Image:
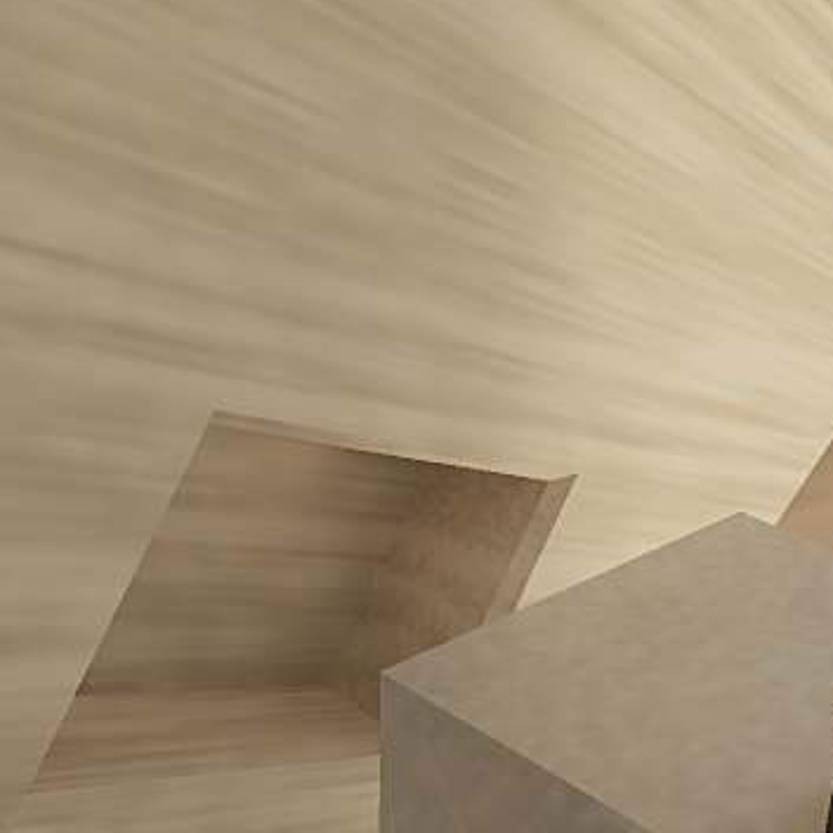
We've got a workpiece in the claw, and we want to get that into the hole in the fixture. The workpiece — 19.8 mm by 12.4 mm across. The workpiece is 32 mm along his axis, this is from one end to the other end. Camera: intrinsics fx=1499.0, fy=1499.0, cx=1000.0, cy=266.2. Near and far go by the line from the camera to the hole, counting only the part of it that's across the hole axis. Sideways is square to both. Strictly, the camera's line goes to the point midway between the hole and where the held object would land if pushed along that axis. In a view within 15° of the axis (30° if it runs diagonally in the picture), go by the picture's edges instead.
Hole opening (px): [344, 619]
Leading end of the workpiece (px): [573, 706]
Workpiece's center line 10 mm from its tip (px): [744, 800]
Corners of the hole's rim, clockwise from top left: [222, 433], [561, 487], [435, 758], [40, 805]
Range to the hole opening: 7.2 cm
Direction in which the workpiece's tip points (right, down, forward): [-0.84, -0.24, 0.49]
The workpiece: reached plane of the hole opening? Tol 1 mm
No
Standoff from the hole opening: 9 mm
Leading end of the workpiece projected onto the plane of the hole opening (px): [422, 616]
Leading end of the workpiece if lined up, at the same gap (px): [502, 716]
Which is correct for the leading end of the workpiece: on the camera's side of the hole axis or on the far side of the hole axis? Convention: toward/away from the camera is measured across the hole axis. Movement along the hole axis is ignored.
Far side
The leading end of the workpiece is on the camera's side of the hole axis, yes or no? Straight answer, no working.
No
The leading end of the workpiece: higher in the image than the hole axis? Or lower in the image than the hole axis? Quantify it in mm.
2 mm higher
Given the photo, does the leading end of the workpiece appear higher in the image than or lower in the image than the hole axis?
Higher
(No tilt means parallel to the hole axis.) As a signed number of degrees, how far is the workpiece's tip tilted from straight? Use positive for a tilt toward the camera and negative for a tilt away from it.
-10°
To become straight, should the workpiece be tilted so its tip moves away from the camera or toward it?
It should be tilted so its tip moves toward the camera.
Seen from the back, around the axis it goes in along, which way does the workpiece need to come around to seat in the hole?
Clockwise
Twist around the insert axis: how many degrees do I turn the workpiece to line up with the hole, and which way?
26°, clockwise
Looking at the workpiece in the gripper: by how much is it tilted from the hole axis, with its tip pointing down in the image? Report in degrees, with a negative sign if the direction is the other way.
1
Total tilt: 10°
